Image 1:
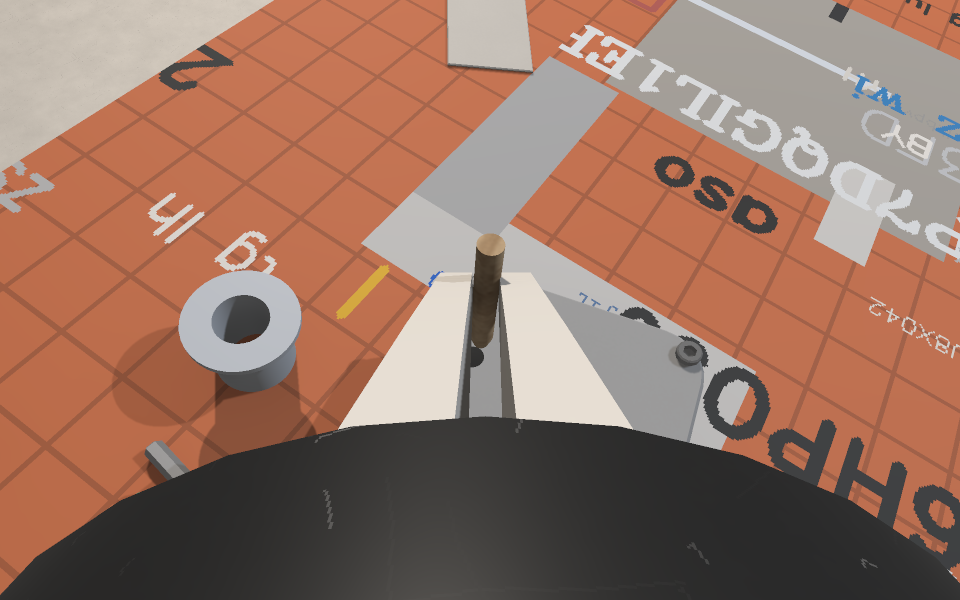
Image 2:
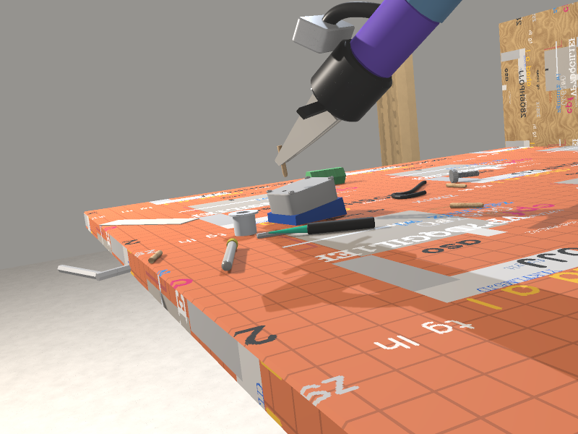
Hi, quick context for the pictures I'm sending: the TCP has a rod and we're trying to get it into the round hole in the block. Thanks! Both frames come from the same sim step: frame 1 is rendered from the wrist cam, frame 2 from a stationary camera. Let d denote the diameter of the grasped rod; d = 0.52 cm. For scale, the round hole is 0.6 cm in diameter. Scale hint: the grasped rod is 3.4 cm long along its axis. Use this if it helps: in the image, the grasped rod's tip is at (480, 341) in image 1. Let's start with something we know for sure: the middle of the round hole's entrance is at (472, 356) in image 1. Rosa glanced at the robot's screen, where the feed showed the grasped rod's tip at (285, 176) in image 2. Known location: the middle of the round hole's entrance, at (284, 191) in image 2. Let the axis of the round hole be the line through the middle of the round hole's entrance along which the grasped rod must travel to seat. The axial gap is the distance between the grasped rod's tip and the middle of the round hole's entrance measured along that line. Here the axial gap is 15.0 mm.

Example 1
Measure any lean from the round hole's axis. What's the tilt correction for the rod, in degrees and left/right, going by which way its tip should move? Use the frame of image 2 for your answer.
1.8° right
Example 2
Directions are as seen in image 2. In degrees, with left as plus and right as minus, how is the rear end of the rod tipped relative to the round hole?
-1.8°
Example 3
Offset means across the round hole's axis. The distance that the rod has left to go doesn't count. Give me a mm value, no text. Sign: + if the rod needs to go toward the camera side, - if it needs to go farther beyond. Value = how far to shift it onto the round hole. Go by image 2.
-0.7
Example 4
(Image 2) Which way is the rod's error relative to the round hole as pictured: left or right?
Right
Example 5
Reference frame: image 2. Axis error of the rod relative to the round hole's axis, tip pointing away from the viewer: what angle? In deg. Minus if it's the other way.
-3.0
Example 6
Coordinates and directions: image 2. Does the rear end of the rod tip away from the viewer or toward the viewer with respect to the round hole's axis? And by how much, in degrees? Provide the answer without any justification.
3.0 degrees away
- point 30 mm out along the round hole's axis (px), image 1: (469, 286)
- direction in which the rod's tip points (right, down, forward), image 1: [-0.06, 0.56, 0.83]
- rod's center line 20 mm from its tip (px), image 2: (282, 158)
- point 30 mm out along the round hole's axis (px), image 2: (278, 164)
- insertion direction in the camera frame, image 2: [0.23, 0.95, 0.23]
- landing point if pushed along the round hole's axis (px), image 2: (288, 190)
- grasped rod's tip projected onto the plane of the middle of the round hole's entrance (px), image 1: (481, 373)
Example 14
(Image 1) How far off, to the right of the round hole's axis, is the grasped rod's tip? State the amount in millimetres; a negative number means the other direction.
2.1
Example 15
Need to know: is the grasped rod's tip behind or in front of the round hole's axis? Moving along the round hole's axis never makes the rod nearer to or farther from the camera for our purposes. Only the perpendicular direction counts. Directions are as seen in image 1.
in front
